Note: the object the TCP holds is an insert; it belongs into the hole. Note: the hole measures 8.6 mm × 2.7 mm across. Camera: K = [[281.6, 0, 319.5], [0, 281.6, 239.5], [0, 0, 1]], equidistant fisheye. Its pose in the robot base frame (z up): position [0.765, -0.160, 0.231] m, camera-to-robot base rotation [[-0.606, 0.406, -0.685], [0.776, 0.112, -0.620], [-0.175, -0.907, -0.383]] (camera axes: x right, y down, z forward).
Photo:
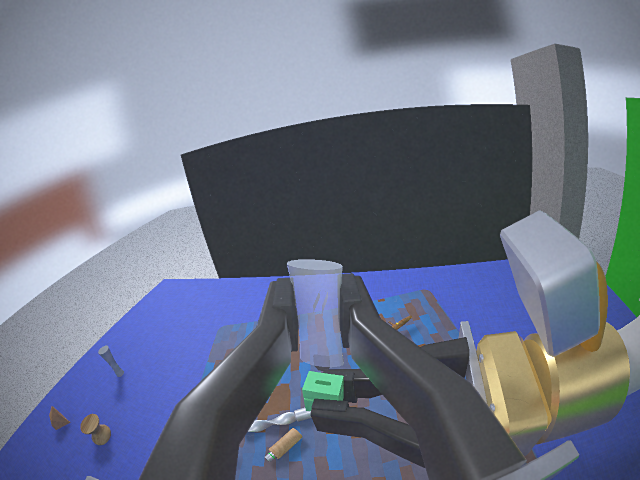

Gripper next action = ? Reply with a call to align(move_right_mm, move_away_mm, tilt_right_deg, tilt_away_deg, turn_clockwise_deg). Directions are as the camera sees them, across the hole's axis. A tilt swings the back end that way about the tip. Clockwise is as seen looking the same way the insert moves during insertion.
align(-0.1, 4.9, 0, 0, 0)

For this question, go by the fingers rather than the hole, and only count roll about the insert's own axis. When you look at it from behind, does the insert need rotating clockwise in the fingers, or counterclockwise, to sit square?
counterclockwise

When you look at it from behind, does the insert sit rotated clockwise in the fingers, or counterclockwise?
clockwise

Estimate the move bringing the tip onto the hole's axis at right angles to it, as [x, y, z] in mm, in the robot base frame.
[-3.6, -3.3, 0.1]

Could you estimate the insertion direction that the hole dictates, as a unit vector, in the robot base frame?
[0.06, -0.11, -0.99]

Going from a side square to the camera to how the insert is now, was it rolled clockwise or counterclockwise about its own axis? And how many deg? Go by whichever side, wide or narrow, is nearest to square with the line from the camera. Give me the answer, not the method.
17.0° clockwise

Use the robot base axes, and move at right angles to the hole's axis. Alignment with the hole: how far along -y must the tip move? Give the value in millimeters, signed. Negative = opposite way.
+3.3

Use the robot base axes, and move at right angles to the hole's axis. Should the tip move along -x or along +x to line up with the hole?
-x

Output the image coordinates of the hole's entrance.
[323, 382]

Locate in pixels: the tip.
[322, 370]

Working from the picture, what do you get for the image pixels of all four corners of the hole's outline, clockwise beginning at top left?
[315, 379], [331, 382], [330, 385], [314, 383]

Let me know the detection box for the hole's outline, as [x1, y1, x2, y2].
[314, 379, 331, 385]

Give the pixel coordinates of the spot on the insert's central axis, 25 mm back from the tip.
[319, 333]

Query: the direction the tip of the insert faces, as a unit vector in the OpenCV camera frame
[0.06, 0.91, 0.40]

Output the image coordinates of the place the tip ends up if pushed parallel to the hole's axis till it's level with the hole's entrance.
[323, 389]
